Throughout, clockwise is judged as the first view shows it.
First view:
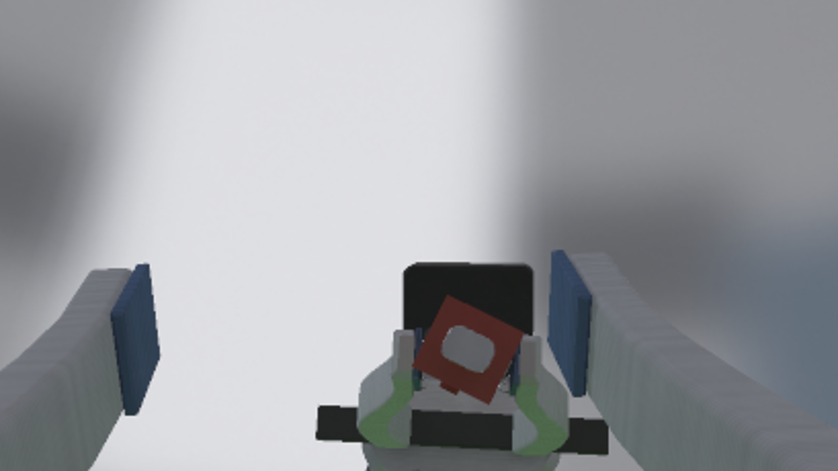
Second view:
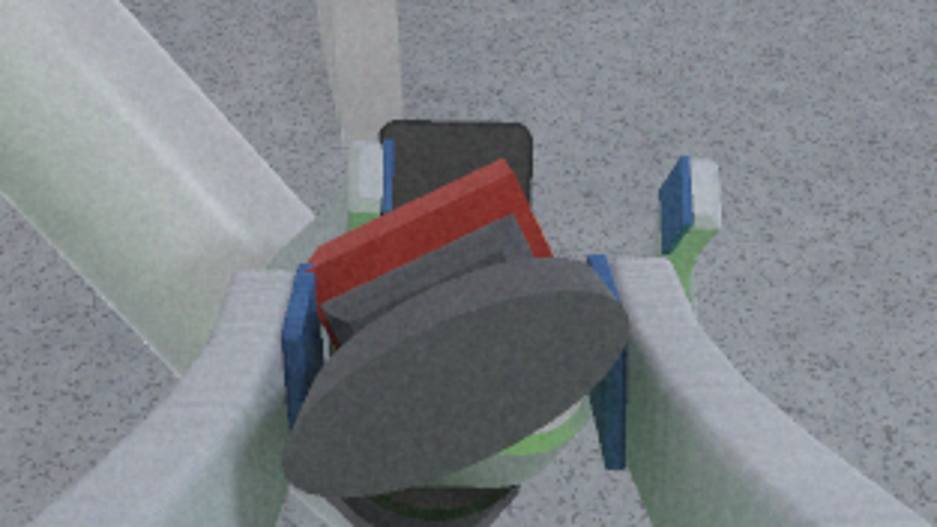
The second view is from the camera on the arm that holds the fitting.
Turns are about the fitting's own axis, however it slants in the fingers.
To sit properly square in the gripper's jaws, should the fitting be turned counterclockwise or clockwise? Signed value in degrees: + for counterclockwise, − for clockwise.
24
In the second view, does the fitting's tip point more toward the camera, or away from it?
away
